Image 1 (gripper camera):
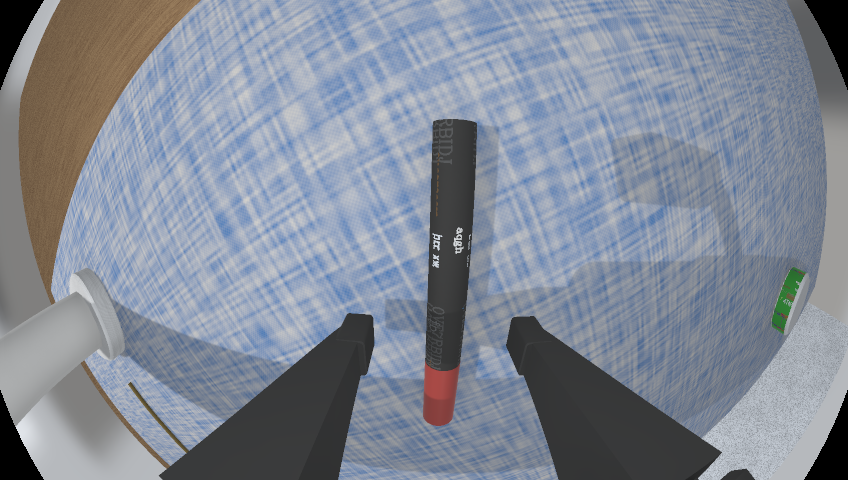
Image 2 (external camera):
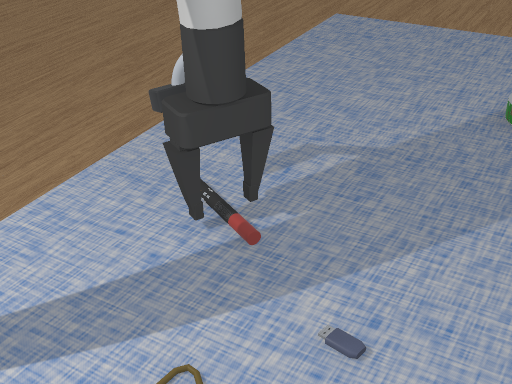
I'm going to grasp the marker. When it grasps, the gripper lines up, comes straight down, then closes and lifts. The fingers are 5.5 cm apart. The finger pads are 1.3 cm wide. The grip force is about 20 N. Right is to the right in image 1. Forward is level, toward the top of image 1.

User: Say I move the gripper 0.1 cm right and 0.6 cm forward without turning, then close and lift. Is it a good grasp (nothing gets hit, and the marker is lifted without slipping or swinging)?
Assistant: No.
